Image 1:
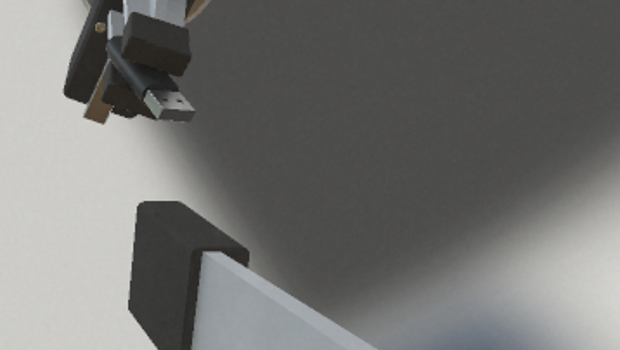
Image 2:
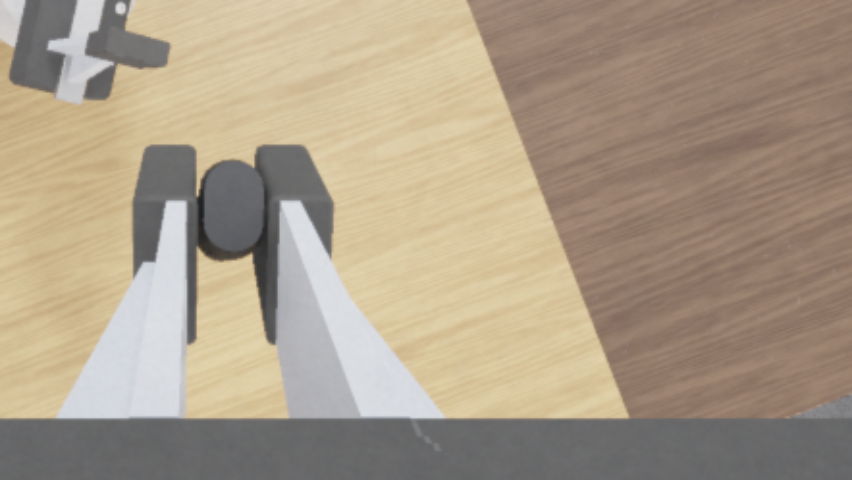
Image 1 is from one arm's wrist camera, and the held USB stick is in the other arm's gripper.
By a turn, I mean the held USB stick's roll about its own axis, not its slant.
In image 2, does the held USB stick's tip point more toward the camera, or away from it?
away
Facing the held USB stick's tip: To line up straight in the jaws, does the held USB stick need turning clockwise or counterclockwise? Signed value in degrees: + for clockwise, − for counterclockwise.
2
